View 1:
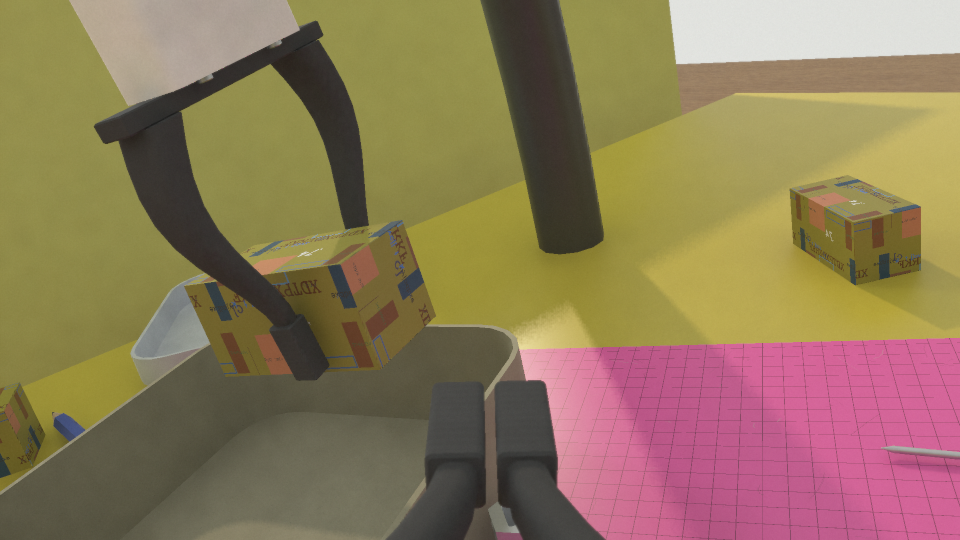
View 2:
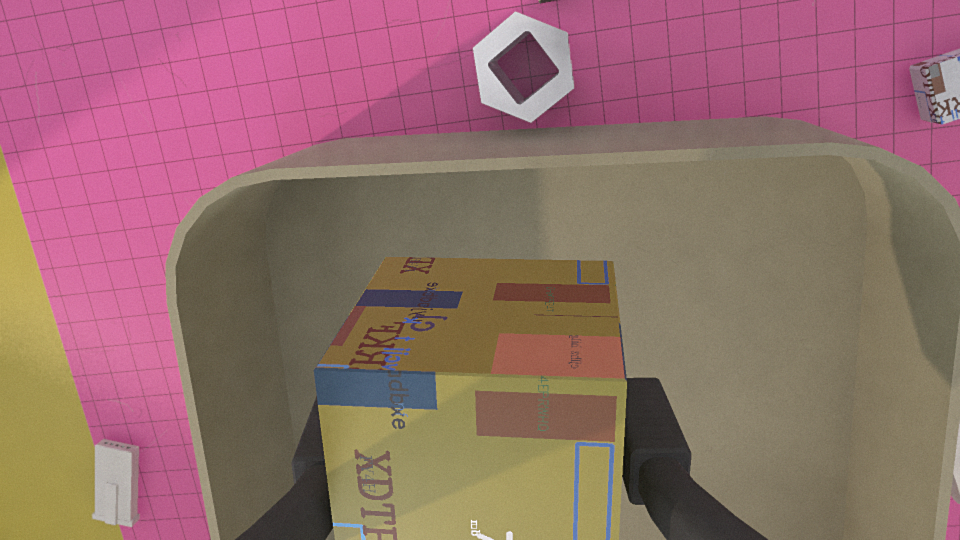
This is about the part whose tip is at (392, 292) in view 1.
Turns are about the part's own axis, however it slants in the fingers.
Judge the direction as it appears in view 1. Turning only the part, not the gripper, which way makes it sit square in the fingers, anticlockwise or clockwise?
Anticlockwise

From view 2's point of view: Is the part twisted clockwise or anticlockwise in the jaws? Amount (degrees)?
Clockwise, 7°

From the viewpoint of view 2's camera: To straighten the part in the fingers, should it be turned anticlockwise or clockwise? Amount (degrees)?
Anticlockwise, 7°
